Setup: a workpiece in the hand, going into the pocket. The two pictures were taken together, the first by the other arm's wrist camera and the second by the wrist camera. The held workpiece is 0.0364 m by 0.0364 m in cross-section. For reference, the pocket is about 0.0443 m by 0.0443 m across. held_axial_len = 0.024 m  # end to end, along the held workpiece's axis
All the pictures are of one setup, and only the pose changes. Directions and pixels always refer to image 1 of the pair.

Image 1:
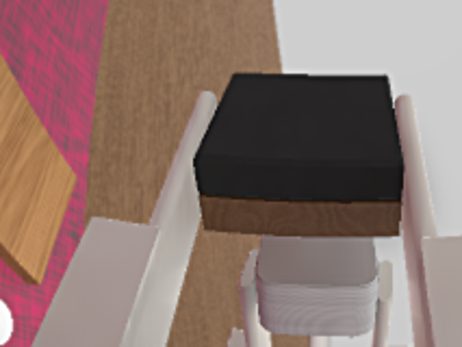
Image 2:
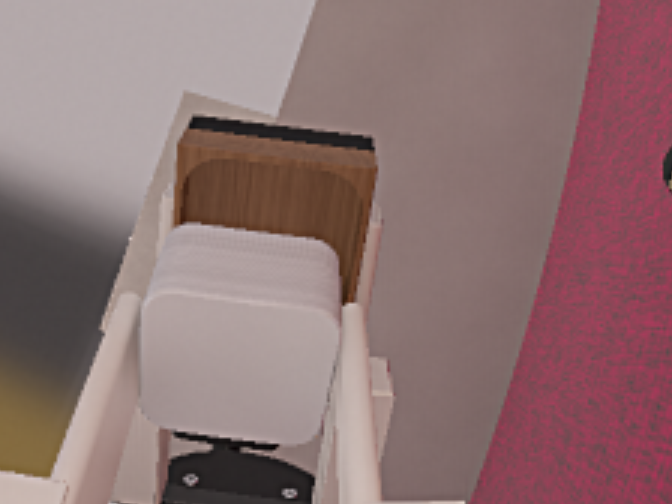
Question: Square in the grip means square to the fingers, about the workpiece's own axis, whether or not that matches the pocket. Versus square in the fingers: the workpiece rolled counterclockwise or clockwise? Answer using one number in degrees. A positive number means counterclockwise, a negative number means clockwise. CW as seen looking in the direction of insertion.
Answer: -6
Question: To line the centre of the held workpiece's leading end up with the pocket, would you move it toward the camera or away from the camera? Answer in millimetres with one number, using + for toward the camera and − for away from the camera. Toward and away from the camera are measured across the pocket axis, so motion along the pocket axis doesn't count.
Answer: 1.0
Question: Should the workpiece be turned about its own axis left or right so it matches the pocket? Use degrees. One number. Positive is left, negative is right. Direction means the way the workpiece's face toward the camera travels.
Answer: 1
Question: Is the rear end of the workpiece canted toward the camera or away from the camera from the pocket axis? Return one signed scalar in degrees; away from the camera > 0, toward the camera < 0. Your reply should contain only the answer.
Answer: -3
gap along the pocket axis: 28.0 mm

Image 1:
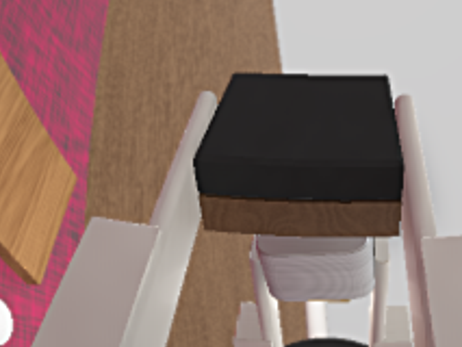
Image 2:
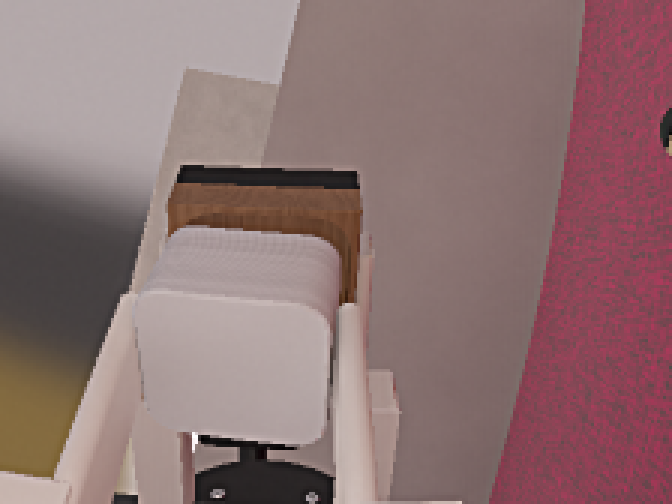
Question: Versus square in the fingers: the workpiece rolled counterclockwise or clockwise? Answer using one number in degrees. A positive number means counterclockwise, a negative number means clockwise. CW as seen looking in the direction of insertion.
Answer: 1
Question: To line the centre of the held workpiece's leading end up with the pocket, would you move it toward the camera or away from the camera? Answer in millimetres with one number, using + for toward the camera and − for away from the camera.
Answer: 16.8
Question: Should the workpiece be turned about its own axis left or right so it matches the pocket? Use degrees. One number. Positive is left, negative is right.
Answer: -1
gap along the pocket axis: 28.8 mm
